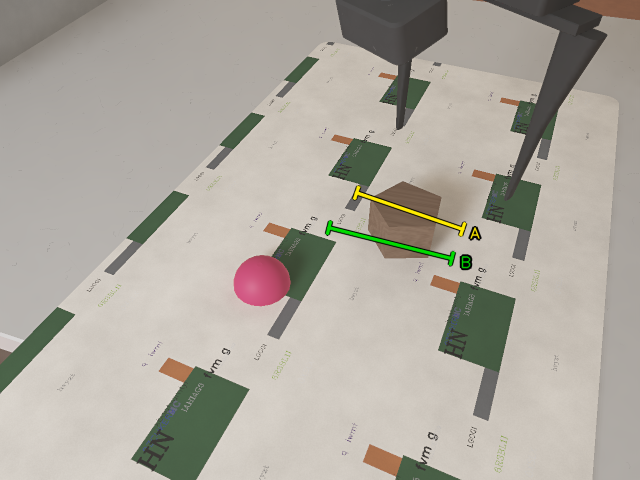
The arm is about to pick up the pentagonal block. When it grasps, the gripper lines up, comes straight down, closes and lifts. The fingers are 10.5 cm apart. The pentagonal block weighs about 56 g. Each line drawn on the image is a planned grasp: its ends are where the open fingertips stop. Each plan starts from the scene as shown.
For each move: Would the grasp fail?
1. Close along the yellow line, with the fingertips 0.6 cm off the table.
Yes
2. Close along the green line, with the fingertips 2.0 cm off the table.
Yes
